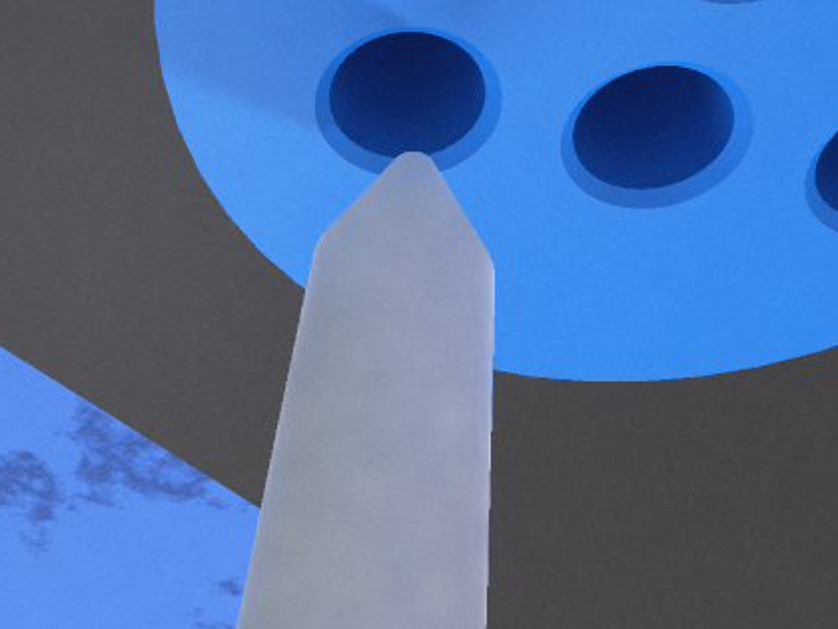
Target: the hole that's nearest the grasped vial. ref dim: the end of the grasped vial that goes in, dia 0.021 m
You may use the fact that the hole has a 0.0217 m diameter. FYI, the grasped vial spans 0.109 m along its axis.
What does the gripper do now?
Tilt the grasped vial's back end 8° to the right, pivoting on its tip. Then guide it straight in.
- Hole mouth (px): (407, 105)
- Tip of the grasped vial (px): (414, 167)
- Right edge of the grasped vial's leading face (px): (434, 167)
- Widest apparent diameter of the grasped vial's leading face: 41 px
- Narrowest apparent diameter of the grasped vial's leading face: 31 px
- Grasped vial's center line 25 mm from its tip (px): (397, 312)
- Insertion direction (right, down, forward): [0.07, -0.59, 0.81]
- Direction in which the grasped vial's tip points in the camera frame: [0.20, -0.61, 0.77]
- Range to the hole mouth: 15.5 cm
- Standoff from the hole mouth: 13.4 mm
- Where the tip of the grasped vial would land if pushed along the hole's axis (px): (408, 106)
